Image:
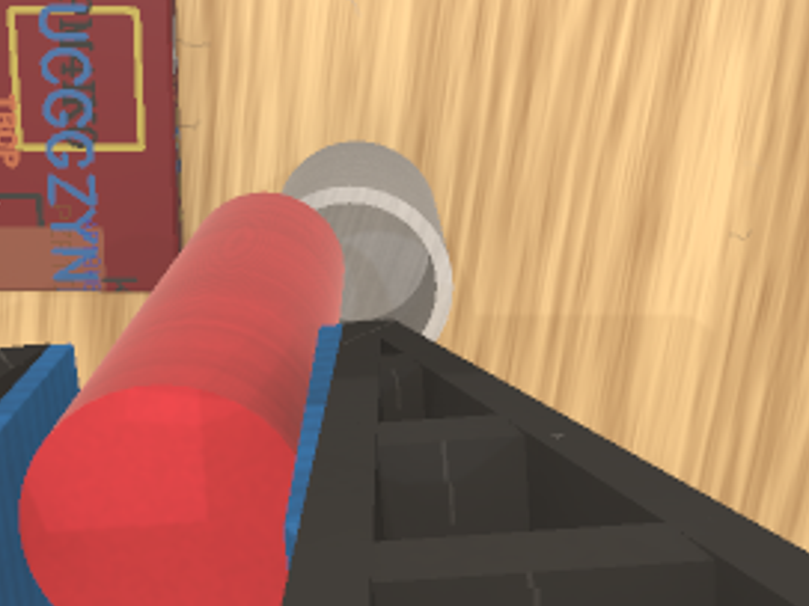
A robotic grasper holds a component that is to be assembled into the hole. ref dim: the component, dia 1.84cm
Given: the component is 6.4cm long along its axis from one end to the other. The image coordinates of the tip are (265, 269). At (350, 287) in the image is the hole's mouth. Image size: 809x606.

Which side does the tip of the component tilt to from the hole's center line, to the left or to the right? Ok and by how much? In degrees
0°

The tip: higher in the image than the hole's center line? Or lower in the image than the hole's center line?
Higher

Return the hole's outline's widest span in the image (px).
173

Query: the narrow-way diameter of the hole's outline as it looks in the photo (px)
166

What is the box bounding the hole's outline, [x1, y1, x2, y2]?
[263, 202, 436, 369]

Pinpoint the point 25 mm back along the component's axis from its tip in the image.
(241, 333)

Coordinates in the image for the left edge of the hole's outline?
(263, 287)

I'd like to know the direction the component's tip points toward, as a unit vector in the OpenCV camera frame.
[0.00, -0.22, 0.98]

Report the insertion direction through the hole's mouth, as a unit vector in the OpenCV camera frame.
[0.01, -0.22, 0.98]

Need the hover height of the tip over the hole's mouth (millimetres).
12

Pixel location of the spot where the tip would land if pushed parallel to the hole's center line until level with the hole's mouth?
(275, 246)
